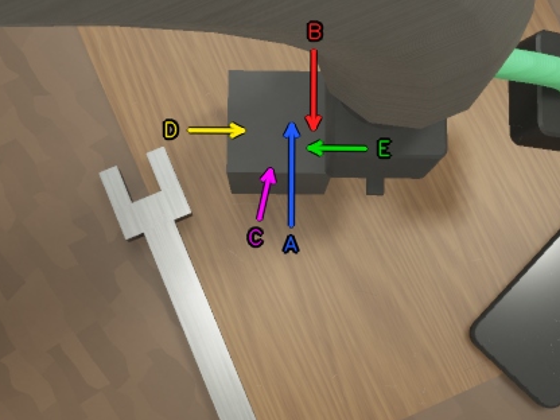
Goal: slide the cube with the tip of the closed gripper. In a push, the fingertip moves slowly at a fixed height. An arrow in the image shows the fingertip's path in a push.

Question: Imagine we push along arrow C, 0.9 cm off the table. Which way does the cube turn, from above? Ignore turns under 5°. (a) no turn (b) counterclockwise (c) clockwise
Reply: a
